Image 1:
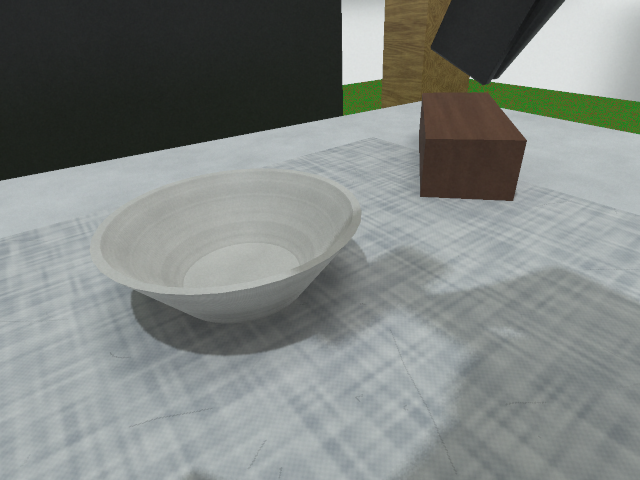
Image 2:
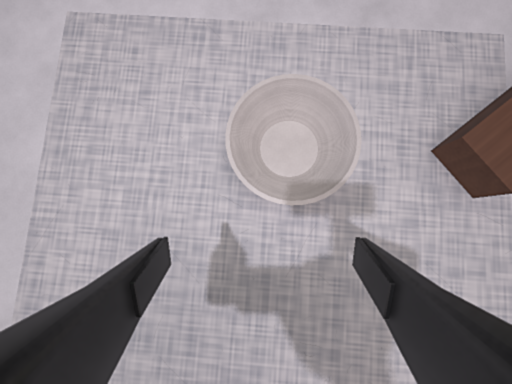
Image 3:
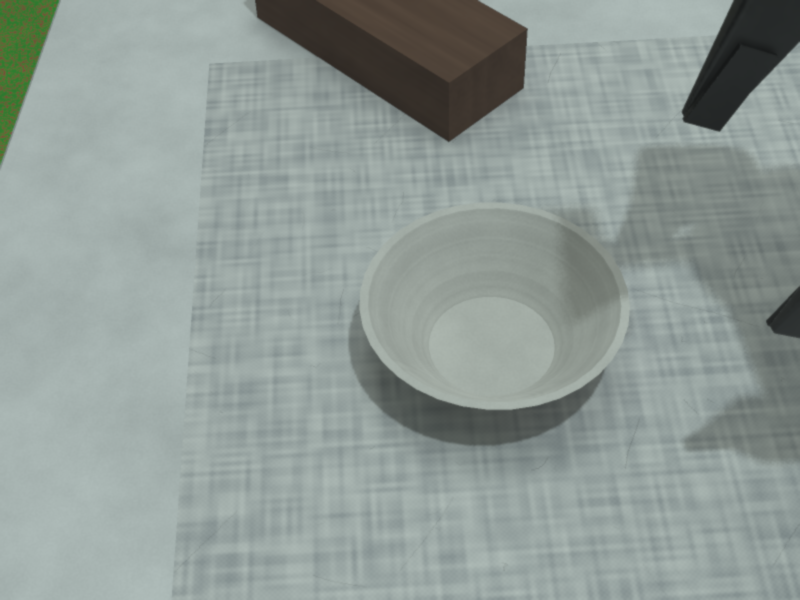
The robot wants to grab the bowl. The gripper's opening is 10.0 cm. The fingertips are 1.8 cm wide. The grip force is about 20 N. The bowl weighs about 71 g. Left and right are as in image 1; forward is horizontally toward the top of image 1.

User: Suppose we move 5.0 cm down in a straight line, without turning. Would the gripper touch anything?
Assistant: No.
